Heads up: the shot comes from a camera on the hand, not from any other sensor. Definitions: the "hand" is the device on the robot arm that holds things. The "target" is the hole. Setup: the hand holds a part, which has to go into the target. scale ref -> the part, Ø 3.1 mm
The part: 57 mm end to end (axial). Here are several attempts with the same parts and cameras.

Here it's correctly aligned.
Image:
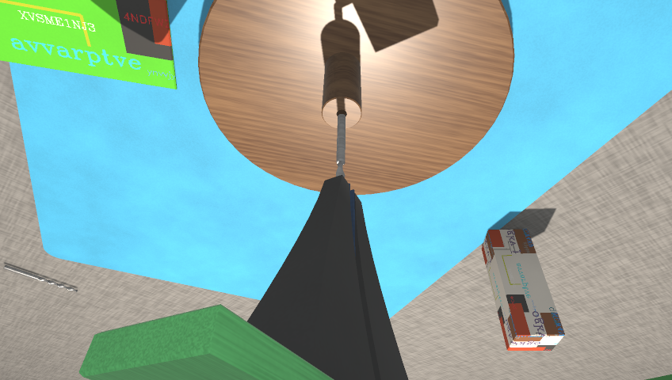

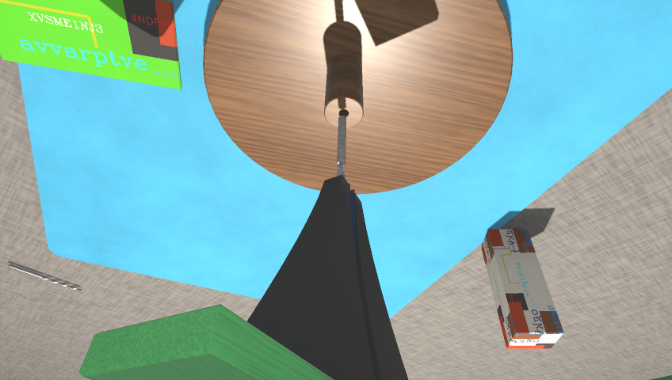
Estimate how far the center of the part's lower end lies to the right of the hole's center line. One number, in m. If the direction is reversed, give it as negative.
-0.0005

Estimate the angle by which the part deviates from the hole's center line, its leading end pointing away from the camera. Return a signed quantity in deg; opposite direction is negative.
1

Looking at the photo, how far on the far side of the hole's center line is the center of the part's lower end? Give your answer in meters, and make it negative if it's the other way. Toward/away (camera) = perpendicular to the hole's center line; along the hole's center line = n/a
-0.0013

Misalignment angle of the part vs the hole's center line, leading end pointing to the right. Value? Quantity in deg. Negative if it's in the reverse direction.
0
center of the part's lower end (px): (342, 118)
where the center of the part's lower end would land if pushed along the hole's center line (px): (342, 110)

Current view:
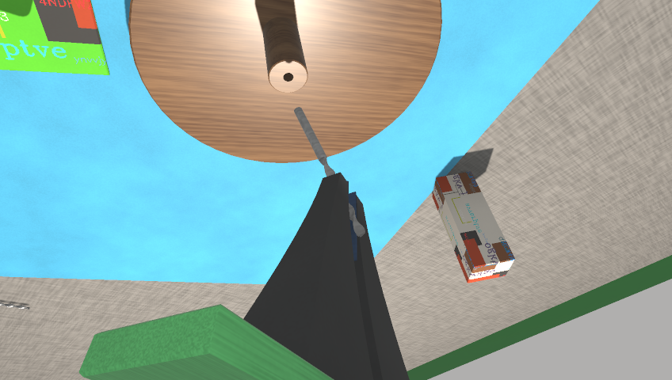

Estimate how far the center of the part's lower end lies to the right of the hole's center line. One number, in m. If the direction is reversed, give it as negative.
0.0014

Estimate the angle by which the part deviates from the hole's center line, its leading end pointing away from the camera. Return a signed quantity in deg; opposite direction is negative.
-4

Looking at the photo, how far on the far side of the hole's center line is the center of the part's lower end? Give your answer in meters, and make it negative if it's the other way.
0.0010

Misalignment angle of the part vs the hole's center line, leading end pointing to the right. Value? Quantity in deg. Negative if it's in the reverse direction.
-12
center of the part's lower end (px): (297, 109)
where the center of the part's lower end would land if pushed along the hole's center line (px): (292, 78)

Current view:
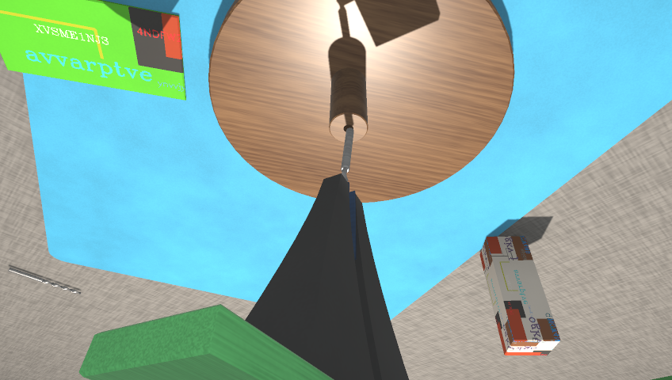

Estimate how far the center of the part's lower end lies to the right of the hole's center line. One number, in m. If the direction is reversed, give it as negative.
0.0007

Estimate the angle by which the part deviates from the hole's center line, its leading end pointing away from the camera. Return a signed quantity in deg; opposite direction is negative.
8

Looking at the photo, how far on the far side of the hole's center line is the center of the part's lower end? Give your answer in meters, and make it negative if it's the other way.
-0.0011

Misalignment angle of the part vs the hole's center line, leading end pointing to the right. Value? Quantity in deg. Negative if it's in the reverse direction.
4
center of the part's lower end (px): (350, 130)
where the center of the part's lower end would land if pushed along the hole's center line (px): (350, 126)

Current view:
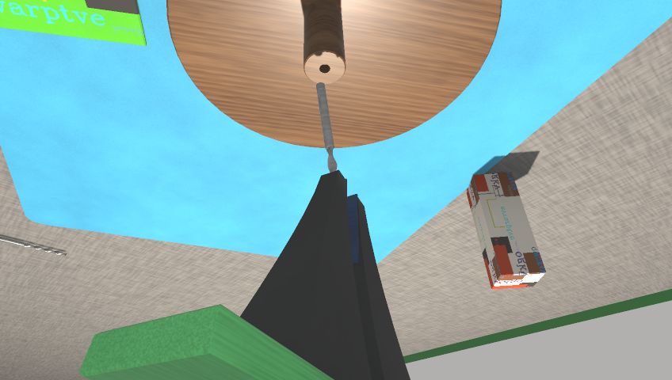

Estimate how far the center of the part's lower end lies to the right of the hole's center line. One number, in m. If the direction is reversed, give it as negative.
-0.0018

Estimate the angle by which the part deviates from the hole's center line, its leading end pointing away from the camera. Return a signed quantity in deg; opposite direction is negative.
-12

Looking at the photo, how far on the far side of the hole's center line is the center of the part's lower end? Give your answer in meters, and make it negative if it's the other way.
-0.0022

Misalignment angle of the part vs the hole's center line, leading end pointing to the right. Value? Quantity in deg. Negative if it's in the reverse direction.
-6
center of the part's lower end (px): (320, 84)
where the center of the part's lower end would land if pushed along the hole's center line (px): (319, 64)

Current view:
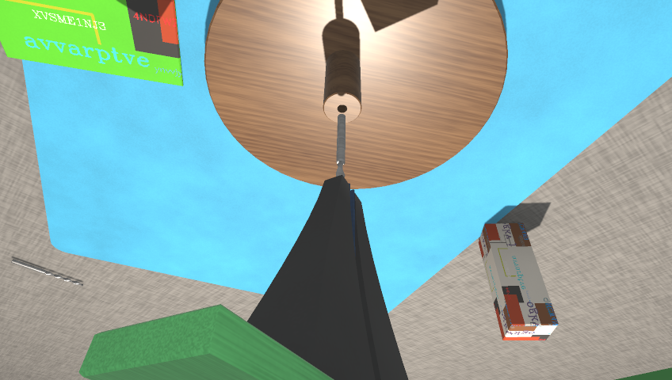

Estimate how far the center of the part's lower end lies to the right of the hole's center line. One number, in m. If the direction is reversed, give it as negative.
-0.0002

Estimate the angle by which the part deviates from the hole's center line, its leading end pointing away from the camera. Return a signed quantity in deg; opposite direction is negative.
0

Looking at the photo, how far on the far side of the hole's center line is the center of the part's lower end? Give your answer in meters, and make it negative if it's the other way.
-0.0033

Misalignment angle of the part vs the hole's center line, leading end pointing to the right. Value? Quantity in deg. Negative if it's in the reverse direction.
0
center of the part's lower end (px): (341, 116)
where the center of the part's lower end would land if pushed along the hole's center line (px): (341, 102)

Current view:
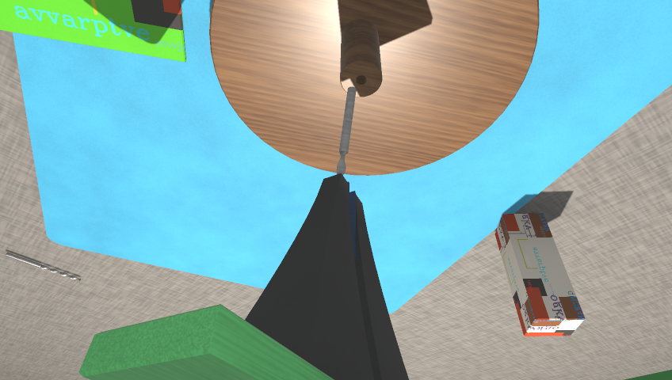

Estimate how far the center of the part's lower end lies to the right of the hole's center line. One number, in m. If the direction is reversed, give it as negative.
-0.0034

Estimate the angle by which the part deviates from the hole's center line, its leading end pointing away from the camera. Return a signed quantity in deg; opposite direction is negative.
-20

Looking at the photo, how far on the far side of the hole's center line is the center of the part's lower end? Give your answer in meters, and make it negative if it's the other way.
-0.0017

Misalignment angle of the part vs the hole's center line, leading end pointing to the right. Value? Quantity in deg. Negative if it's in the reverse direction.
7
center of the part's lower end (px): (352, 88)
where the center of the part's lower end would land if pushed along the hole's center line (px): (352, 76)
